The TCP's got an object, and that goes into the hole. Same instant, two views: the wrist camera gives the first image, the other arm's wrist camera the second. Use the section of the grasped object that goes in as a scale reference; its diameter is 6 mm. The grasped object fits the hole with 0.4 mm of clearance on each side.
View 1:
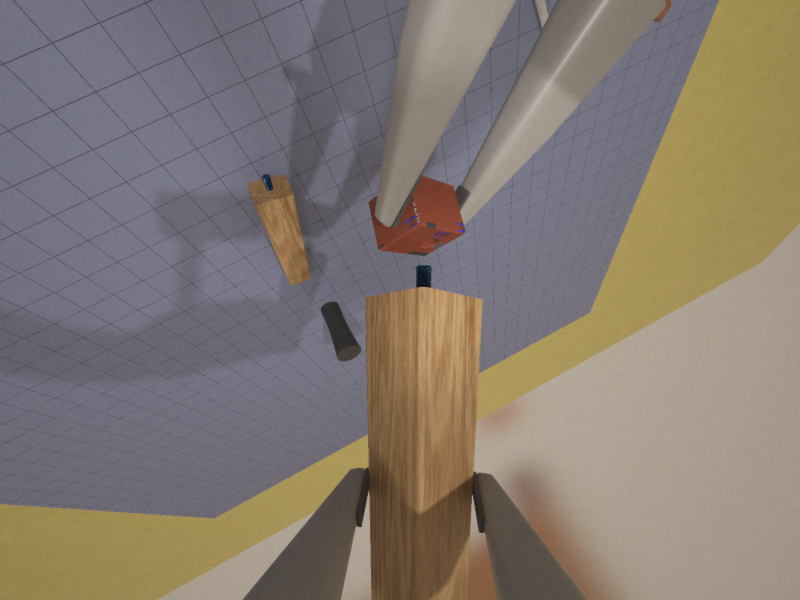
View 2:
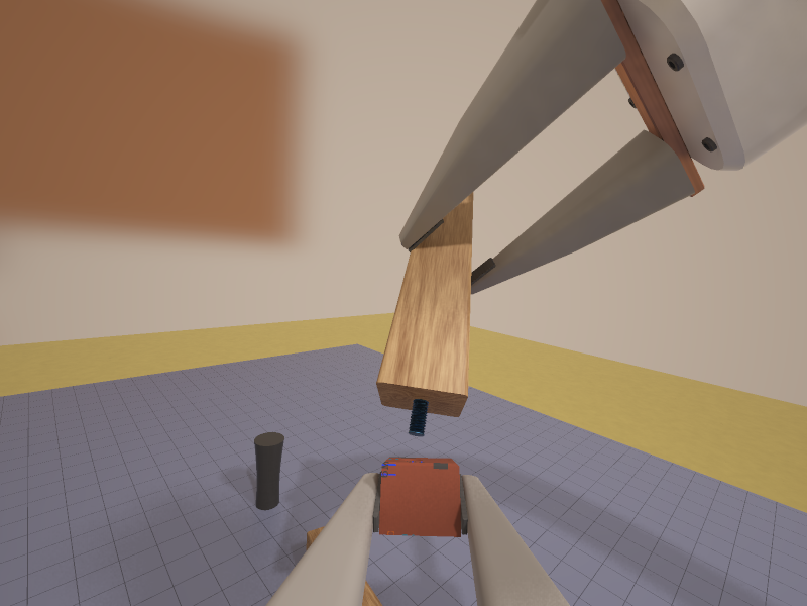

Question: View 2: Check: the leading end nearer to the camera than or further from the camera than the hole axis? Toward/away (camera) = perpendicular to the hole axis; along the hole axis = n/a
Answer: further
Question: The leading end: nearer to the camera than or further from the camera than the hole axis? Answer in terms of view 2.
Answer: further
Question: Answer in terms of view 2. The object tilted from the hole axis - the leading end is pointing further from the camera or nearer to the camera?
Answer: nearer
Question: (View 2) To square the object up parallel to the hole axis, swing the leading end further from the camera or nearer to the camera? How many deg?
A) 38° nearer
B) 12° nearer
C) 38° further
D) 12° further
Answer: D
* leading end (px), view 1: x=424, y=266
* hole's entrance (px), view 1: x=429, y=243
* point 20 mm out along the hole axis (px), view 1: x=441, y=294
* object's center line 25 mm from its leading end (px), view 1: x=422, y=334
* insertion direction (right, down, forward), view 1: [-0.21, -0.95, 0.23]
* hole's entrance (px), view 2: x=410, y=459
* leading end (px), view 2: x=416, y=434
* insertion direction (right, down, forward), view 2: [-0.02, 0.95, -0.32]
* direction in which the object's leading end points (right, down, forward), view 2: [-0.16, 0.86, -0.49]
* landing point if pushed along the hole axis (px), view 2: x=415, y=458
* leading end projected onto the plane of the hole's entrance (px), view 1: x=419, y=246
